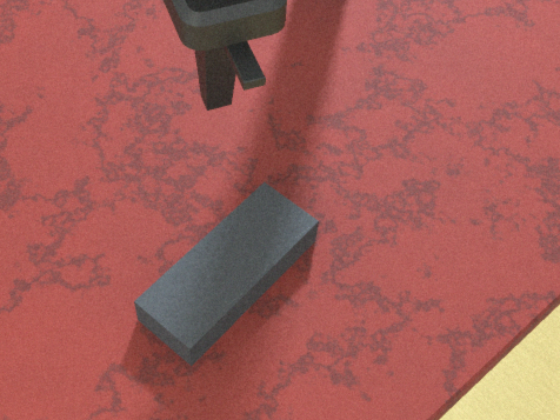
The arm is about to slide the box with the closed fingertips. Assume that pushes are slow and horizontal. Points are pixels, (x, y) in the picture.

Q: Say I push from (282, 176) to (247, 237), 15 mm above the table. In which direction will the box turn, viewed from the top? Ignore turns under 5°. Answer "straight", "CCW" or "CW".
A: straight
